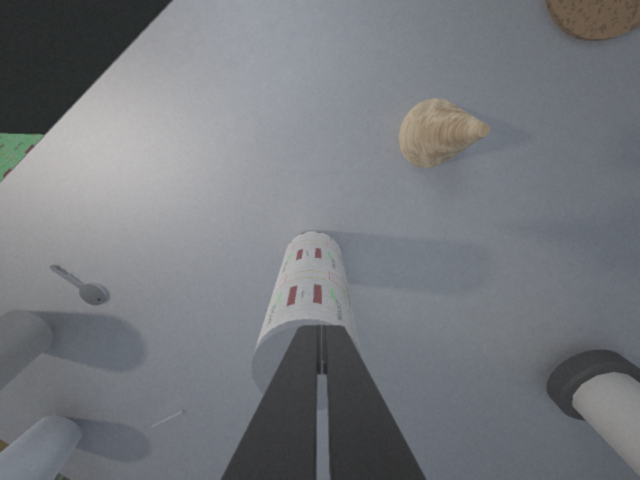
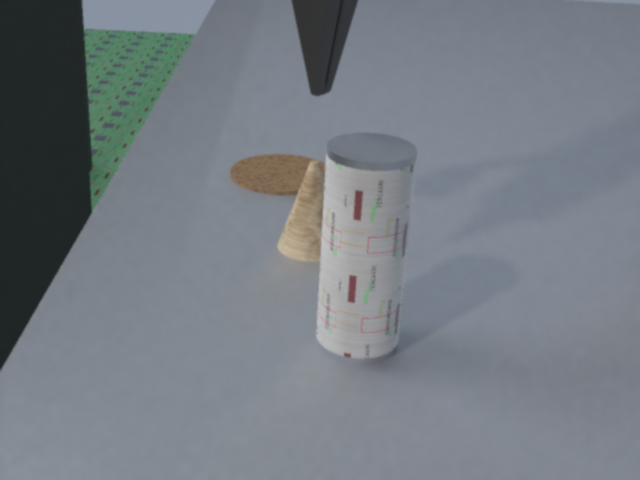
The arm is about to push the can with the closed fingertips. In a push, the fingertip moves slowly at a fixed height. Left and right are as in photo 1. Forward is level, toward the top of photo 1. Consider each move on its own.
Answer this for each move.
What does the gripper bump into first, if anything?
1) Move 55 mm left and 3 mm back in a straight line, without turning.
Nothing
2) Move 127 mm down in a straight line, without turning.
The can
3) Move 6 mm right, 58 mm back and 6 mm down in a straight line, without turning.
Nothing
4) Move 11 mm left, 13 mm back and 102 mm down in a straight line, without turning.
The can
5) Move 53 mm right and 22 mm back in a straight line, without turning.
Nothing
